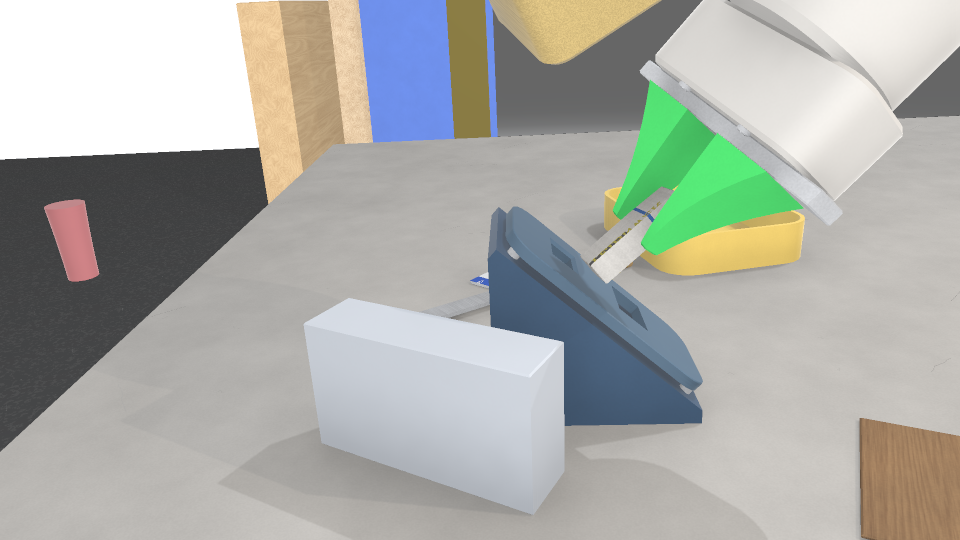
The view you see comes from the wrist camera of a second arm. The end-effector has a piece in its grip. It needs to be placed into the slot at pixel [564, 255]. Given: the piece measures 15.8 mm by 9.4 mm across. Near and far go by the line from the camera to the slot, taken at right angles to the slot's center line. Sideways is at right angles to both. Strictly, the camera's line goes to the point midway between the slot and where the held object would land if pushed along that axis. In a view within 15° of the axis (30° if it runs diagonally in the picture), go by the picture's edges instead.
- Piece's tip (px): [592, 269]
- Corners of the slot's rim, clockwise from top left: [552, 240], [572, 256], [576, 271], [554, 254]
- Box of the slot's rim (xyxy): [552, 240, 576, 271]
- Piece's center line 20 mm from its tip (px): [633, 233]
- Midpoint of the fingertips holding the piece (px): [632, 233]
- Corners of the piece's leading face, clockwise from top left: [579, 256], [590, 265], [606, 284], [594, 273]
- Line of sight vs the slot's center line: 78°
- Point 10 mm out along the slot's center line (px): [580, 238]
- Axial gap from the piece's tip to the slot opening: 10 mm
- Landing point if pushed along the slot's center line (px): [575, 288]
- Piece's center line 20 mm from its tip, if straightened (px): [630, 230]
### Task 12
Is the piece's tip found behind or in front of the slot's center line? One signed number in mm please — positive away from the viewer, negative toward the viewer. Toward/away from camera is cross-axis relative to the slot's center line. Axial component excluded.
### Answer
-29
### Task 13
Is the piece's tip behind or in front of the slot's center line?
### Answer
In front
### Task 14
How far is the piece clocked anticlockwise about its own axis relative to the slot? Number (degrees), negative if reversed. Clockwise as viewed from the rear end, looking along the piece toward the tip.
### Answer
1
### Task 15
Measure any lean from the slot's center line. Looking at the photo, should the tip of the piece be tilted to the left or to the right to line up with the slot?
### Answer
To the right.
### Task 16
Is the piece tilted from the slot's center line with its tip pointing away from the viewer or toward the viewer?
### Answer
Toward
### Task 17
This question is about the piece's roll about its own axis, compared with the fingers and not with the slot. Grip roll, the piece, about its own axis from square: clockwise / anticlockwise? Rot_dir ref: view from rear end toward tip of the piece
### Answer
Clockwise
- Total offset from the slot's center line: 31 mm
